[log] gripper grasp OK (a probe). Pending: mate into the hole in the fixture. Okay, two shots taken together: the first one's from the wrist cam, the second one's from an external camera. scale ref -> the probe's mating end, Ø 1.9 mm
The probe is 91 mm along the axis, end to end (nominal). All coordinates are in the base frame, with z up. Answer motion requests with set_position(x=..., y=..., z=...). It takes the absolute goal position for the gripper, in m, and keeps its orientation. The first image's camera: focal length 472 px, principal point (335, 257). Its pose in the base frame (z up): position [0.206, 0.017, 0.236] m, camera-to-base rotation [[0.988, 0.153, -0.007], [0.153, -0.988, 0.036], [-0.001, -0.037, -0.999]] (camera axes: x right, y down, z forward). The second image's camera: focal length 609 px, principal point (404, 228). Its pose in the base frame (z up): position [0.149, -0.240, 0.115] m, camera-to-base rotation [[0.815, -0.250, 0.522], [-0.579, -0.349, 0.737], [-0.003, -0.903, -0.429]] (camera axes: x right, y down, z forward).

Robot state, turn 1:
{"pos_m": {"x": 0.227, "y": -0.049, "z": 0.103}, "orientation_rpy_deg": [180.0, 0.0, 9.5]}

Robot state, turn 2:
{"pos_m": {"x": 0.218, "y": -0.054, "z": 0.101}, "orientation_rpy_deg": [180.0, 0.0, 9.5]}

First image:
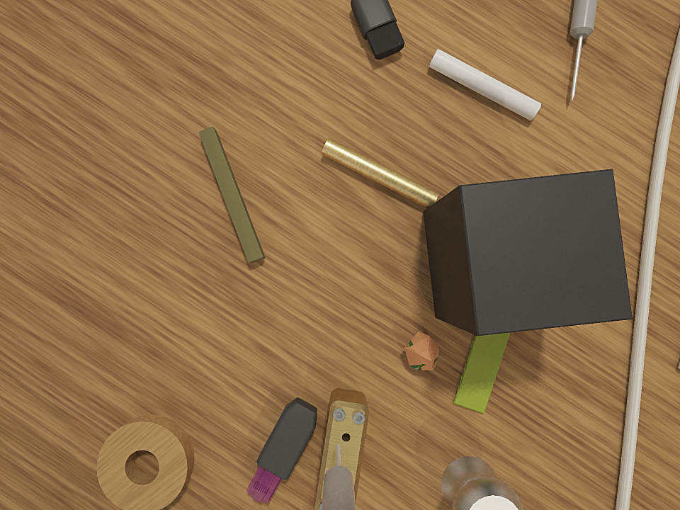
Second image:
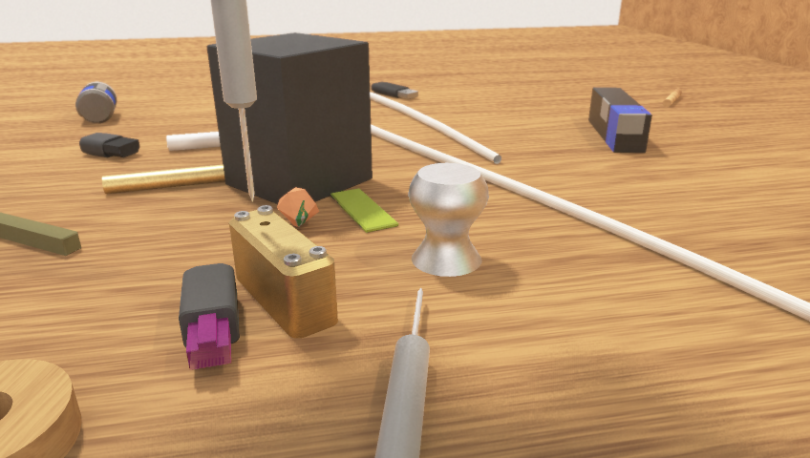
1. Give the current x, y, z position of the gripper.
{"x": 0.218, "y": -0.054, "z": 0.101}
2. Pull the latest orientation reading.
[180.0, 0.0, 9.5]
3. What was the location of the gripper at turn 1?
{"x": 0.227, "y": -0.049, "z": 0.103}
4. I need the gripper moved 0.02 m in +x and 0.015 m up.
set_position(x=0.238, y=-0.054, z=0.116)
